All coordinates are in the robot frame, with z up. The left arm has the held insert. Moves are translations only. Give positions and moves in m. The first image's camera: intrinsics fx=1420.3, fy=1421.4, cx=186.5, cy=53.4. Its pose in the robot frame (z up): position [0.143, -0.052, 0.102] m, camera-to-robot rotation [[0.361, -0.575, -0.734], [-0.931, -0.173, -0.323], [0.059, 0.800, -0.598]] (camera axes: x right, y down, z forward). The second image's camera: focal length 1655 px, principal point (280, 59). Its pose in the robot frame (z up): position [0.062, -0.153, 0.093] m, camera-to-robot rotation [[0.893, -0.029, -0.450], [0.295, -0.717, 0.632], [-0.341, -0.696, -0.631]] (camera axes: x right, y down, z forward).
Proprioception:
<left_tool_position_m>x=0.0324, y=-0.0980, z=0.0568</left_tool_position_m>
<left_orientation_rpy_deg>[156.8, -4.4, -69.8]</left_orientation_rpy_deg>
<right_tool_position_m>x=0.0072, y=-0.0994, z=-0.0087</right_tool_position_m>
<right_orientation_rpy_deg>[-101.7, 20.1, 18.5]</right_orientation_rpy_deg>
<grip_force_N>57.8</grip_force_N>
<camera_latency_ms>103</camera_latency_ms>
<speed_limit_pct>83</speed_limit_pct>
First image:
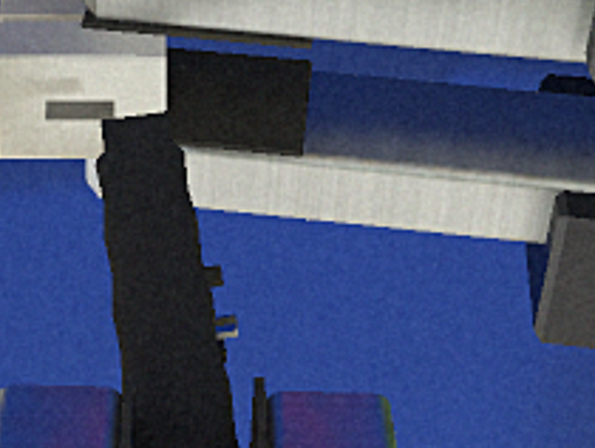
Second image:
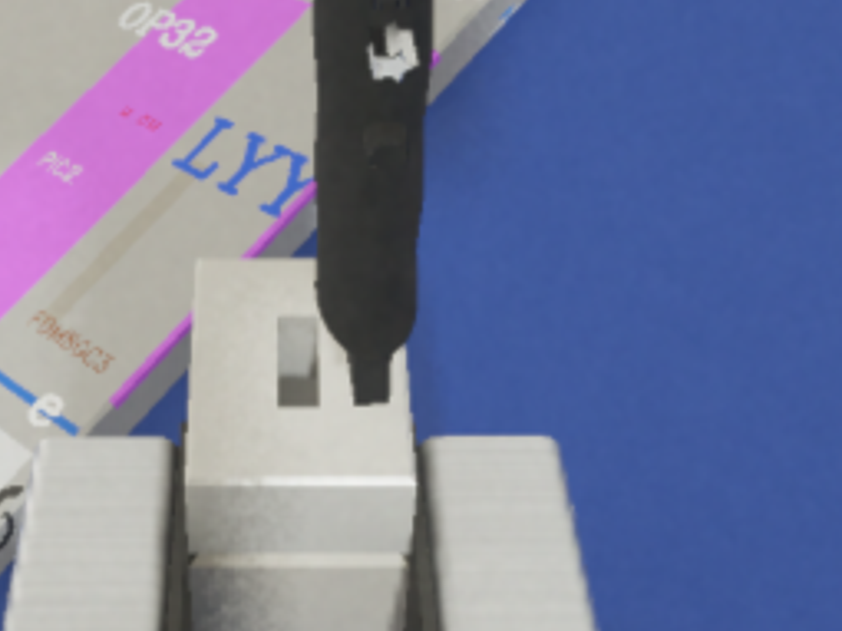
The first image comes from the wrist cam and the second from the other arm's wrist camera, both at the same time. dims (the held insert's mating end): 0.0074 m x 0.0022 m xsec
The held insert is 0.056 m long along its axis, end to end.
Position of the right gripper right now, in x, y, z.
x=0.0072, y=-0.0994, z=-0.0087
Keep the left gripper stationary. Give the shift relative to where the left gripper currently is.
x=0.0000, y=0.0000, z=0.0000
